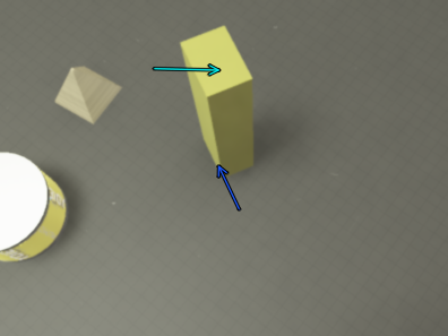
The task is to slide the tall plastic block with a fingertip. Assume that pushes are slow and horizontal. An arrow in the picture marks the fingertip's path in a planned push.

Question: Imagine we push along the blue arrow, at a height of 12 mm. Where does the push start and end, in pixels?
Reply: From (239, 209) to (218, 166)

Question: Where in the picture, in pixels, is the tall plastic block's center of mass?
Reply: (223, 114)

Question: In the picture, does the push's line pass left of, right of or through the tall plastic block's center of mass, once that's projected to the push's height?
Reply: Left of it

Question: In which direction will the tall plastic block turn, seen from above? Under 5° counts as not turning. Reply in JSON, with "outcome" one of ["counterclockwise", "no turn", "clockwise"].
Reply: {"outcome": "clockwise"}
